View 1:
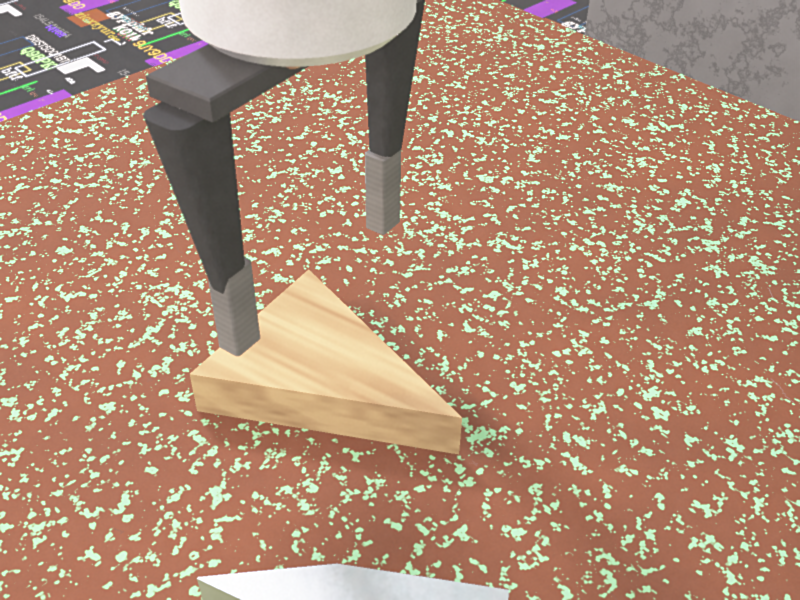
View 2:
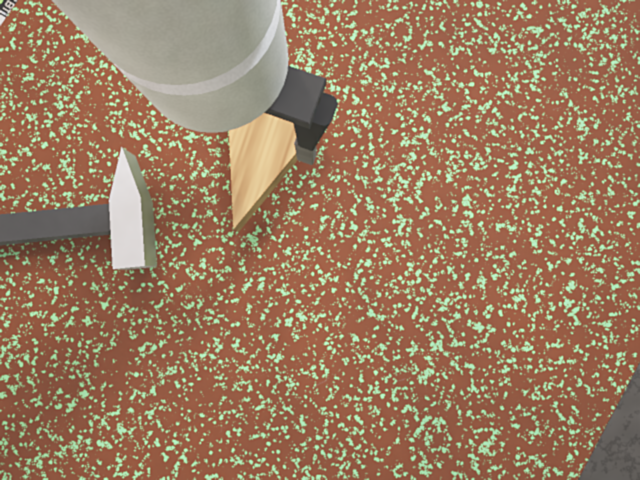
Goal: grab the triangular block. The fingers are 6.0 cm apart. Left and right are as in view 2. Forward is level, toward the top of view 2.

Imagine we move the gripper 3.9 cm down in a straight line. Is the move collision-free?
Yes
